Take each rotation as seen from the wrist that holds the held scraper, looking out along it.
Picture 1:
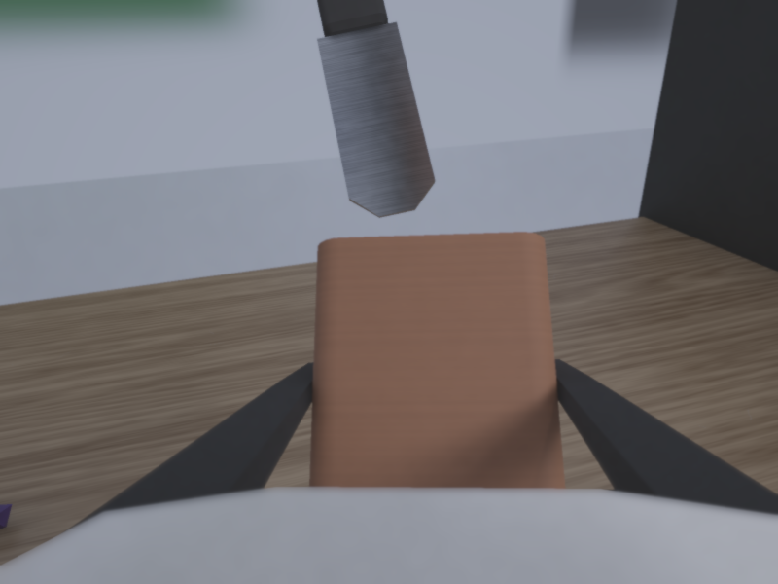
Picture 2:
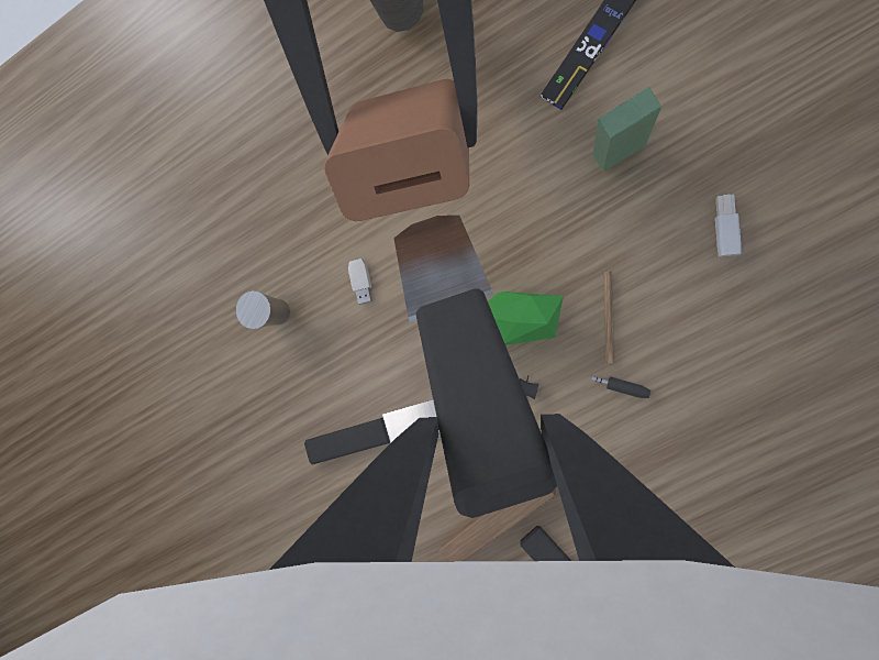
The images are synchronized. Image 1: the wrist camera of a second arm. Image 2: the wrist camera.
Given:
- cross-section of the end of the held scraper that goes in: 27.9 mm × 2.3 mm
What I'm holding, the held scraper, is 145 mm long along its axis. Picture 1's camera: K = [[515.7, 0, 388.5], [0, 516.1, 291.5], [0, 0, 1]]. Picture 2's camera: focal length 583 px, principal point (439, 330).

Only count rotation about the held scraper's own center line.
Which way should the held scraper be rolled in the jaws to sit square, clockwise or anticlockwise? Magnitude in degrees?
12.4° clockwise

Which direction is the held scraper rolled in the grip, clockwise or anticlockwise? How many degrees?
12.4° anticlockwise
